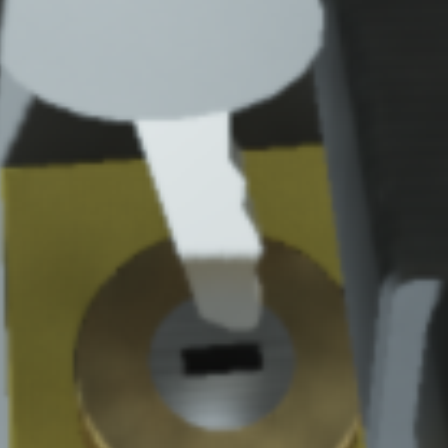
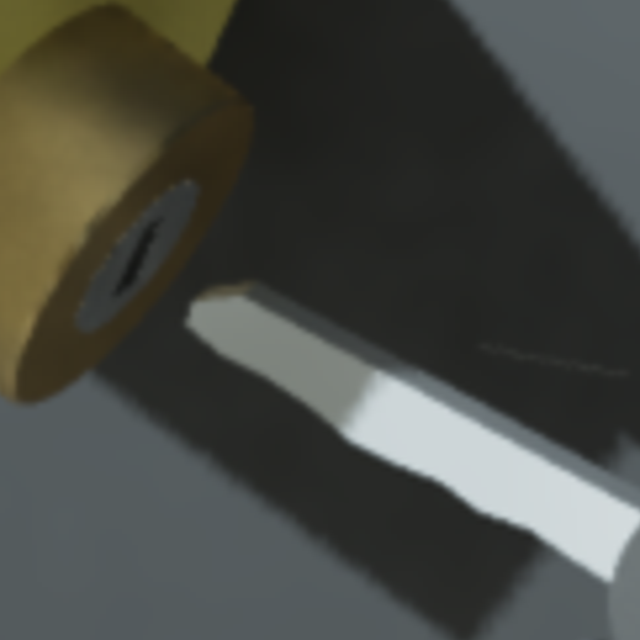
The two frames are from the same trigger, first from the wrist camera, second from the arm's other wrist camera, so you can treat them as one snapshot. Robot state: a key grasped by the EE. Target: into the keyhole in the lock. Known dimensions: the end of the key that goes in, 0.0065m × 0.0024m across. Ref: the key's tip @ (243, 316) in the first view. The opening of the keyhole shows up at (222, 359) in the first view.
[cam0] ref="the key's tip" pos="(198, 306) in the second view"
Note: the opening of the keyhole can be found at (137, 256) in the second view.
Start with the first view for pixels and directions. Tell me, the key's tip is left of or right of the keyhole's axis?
Right

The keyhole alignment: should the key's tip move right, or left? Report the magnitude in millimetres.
Left, 1.5 mm

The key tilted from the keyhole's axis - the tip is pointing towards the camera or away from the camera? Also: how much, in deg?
Towards, 1°

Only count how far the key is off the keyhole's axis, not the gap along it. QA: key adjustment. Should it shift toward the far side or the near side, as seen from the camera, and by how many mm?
Near side, 2.1 mm

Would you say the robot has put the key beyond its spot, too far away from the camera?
Yes

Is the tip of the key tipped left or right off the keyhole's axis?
Right

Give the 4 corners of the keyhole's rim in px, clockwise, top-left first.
(180, 348), (260, 341), (263, 371), (183, 378)

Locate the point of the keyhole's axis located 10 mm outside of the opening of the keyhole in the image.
(225, 310)

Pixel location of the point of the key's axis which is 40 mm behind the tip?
(165, 42)

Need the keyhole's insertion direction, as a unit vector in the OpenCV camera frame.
[-0.02, 0.56, 0.83]

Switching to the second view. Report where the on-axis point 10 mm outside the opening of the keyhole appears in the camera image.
(260, 348)

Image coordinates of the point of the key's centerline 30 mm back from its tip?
(585, 515)

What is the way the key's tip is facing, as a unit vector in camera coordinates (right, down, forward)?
[-0.88, -0.48, -0.04]

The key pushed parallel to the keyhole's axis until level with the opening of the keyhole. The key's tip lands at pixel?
(143, 264)

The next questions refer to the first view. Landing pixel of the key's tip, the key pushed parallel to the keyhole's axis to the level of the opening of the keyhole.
(241, 338)

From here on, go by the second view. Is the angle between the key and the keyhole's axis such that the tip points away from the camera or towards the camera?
Away

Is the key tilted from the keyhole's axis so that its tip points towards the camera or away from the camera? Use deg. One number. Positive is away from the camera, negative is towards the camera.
4
